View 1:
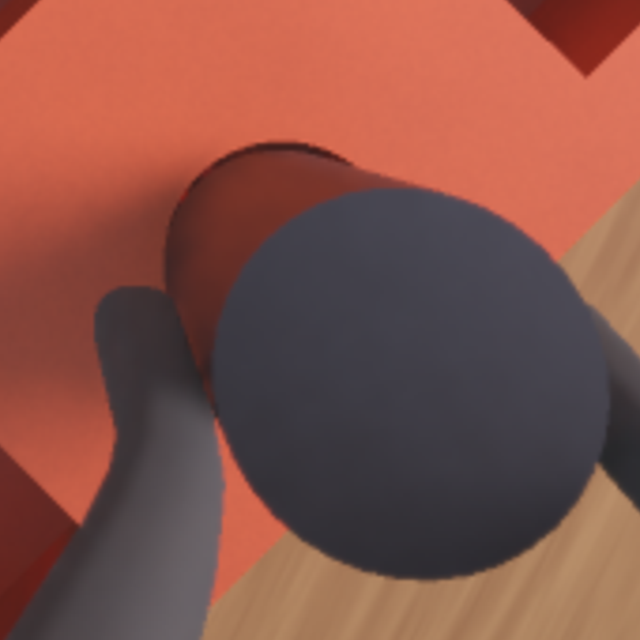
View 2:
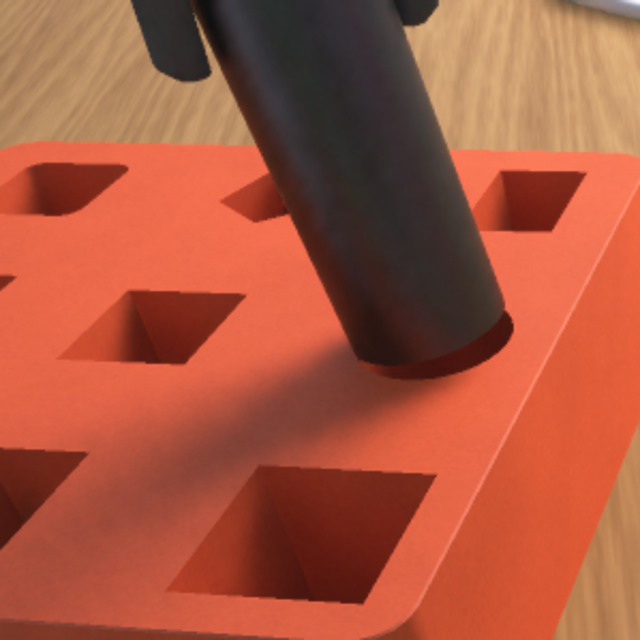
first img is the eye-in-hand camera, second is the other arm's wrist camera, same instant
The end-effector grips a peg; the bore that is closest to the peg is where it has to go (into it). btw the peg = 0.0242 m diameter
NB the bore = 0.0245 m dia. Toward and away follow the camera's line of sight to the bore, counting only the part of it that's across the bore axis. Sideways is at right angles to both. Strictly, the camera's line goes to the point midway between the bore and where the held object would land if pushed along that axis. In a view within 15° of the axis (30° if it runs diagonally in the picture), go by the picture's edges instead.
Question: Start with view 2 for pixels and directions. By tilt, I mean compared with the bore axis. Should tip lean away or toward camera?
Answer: away

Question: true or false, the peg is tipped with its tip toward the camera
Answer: true

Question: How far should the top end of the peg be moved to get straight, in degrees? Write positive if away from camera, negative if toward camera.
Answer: -4°

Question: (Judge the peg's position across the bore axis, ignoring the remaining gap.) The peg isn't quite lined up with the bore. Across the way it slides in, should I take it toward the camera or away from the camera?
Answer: away

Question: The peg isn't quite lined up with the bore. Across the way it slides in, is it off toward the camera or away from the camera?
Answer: toward

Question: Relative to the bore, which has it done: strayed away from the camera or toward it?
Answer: toward

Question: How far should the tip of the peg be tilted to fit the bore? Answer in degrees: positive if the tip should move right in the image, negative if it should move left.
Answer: -7°

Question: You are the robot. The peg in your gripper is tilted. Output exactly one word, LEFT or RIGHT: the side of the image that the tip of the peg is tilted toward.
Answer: RIGHT
